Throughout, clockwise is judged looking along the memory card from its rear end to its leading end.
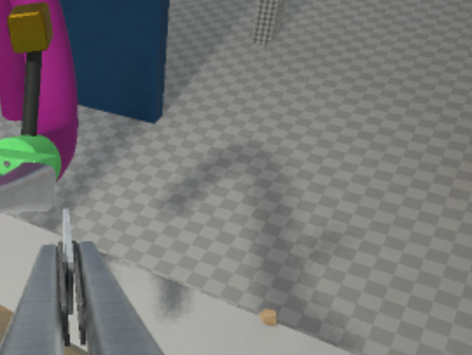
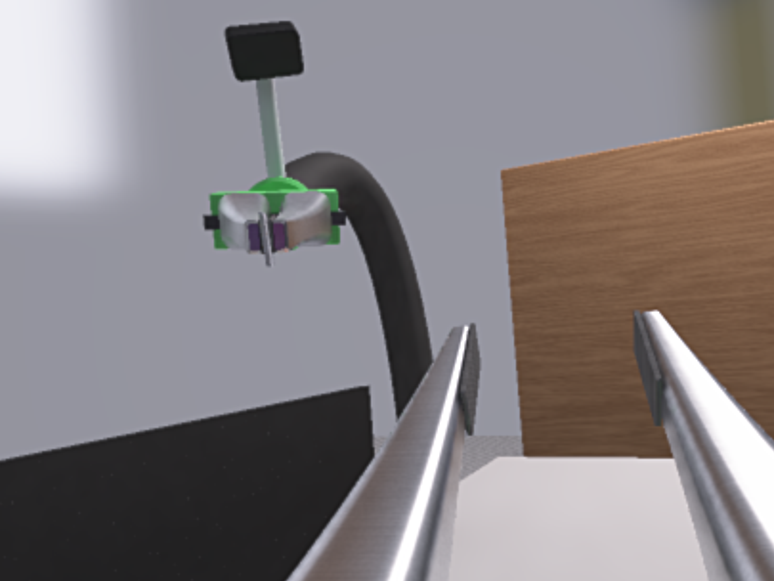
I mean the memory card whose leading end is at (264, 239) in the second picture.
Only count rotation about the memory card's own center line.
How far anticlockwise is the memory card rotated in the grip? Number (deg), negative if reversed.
-4

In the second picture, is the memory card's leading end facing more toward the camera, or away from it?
toward
